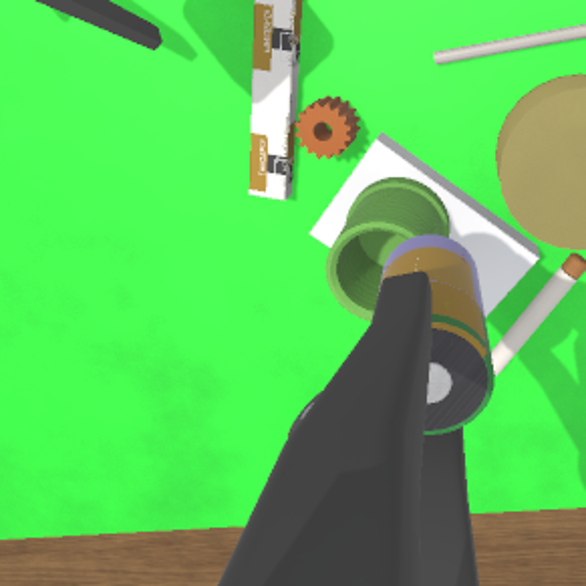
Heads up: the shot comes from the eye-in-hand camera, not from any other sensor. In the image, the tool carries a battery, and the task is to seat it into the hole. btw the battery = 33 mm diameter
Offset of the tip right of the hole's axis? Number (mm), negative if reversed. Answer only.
17
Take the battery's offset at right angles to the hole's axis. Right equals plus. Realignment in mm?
-17 mm
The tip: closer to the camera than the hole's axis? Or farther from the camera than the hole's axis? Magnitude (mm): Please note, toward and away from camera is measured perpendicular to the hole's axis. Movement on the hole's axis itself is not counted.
Closer, 9 mm
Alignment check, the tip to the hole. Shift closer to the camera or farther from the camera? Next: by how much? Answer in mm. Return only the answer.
Farther, 9 mm
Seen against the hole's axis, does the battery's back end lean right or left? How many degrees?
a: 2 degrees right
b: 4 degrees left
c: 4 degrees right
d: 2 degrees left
c
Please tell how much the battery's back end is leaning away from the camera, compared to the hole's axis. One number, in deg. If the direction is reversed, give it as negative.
-3
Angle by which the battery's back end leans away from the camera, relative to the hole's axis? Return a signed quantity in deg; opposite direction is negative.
-3
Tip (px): (430, 278)
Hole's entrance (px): (380, 275)
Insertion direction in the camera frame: [0.08, -0.37, 0.93]
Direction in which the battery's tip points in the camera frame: [0.00, -0.34, 0.94]
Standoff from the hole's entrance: 10 mm
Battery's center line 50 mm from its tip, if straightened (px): (413, 362)
